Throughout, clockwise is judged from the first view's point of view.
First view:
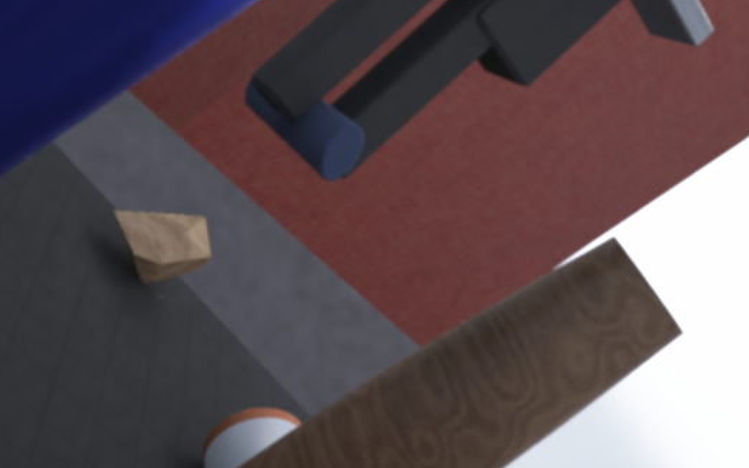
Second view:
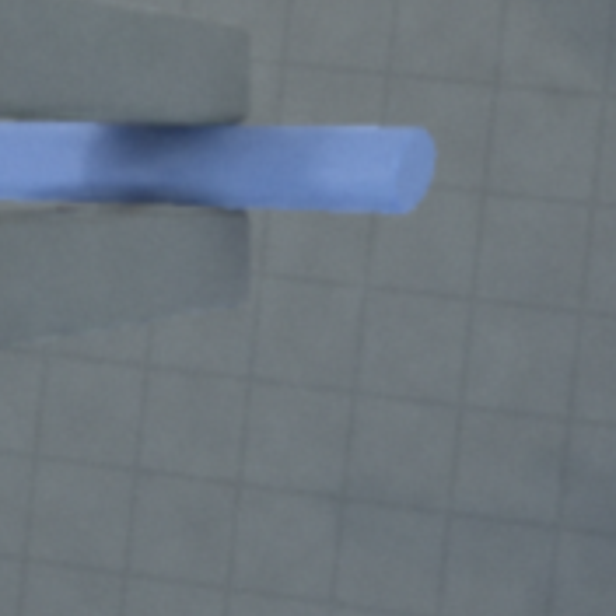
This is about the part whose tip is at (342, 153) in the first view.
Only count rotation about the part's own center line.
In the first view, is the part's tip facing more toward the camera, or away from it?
Toward
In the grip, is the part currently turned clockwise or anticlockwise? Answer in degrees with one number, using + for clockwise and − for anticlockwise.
-19
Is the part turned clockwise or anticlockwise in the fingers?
Anticlockwise
